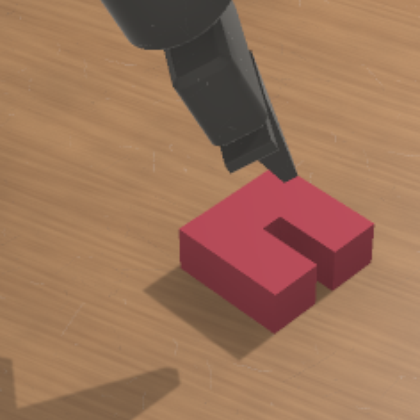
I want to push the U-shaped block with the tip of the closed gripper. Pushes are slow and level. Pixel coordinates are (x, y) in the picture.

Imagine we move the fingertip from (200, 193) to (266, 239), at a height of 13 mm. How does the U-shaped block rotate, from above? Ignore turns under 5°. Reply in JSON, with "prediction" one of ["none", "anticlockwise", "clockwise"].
{"prediction": "none"}
